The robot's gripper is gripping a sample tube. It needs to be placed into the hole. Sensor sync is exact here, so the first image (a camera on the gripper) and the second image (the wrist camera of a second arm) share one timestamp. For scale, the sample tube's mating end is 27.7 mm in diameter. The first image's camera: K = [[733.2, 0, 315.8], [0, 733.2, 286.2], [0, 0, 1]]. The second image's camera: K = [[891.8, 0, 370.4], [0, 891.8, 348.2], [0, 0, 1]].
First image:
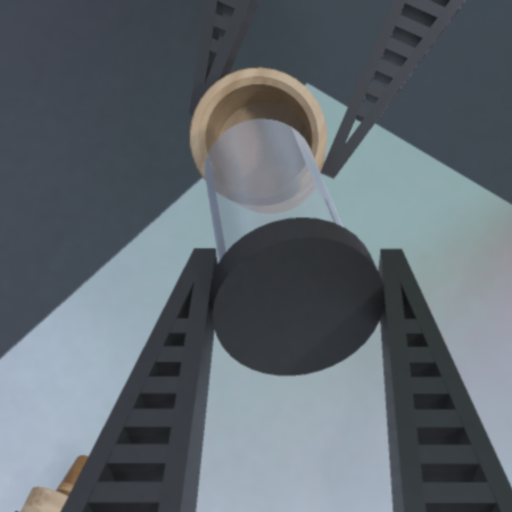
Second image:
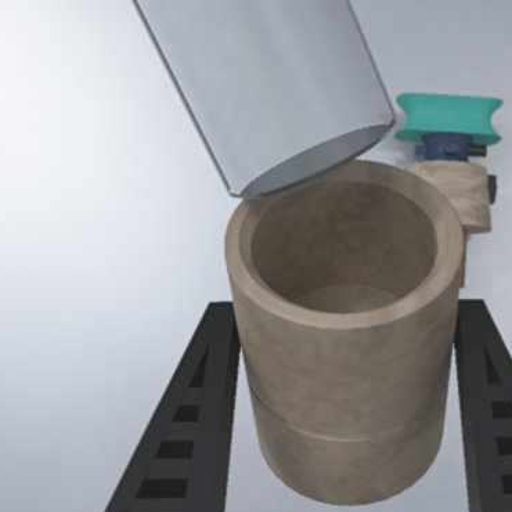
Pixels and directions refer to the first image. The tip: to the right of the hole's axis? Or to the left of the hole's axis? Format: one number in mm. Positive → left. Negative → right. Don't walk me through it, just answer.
-0.8
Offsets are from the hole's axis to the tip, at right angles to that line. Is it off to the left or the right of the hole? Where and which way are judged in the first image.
right
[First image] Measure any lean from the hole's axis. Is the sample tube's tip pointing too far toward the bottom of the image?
No
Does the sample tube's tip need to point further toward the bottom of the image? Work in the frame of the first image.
Yes
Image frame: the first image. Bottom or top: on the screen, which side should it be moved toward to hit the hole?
top
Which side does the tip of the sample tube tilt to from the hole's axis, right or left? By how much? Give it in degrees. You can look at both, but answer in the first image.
left, 11°
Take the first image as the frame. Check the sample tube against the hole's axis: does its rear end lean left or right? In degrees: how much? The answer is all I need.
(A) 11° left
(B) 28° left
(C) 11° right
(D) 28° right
C
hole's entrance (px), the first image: (258, 137)
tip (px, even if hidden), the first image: (259, 168)
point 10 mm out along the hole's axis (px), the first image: (255, 131)
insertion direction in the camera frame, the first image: [-0.01, -0.06, 1.00]
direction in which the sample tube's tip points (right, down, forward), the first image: [-0.19, -0.58, 0.79]
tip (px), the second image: (314, 160)
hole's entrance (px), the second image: (344, 234)
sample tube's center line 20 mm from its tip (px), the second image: (256, 30)
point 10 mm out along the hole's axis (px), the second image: (342, 183)
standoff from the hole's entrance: 7.7 mm
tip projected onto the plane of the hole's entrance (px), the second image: (317, 199)
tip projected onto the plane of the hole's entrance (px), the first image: (261, 171)
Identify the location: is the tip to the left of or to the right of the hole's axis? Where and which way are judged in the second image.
left
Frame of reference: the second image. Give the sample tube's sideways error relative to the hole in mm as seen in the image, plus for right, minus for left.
-3.8 mm
